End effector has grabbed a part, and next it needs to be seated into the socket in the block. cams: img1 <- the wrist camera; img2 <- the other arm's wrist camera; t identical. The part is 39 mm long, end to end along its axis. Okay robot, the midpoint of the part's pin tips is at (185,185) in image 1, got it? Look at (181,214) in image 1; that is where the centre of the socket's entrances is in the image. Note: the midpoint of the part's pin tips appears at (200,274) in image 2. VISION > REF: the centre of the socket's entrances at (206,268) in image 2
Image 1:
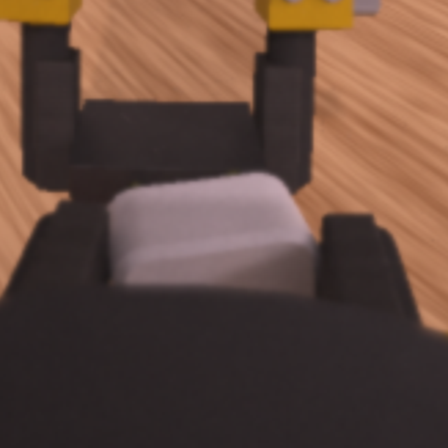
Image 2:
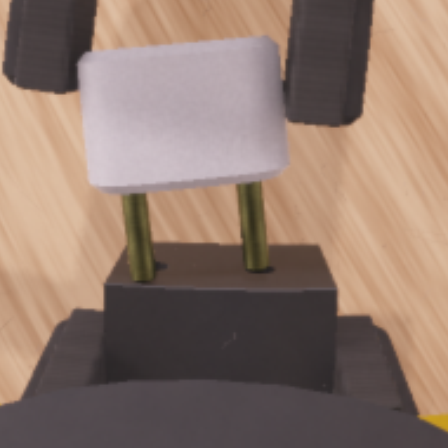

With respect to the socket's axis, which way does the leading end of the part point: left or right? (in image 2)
right
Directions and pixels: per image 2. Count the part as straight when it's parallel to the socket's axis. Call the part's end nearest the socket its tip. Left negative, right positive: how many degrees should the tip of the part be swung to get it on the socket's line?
-6.5°
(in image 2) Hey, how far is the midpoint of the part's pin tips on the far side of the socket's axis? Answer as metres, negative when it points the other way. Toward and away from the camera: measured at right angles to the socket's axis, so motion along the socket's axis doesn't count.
-0.008
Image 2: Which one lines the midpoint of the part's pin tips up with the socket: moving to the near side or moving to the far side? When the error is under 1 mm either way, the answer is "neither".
far side
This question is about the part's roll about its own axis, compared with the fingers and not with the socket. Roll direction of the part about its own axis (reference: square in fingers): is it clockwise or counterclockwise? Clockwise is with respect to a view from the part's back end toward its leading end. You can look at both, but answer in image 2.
counterclockwise
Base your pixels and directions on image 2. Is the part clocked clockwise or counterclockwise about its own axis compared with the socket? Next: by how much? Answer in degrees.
counterclockwise, 5.2°
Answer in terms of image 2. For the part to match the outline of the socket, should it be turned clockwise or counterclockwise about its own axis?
clockwise
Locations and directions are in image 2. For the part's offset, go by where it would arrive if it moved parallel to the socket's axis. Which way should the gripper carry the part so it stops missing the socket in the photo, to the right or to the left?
It should carry it to the right.
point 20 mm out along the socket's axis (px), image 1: (184,269)
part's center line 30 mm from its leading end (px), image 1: (211,268)
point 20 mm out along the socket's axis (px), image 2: (207,160)
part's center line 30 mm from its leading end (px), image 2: (182,99)
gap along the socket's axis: 0.001 m
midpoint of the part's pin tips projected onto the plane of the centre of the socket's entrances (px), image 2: (200,282)
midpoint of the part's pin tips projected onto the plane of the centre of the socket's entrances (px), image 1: (185,182)
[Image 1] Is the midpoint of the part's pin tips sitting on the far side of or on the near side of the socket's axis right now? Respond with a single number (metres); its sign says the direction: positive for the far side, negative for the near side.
-0.008
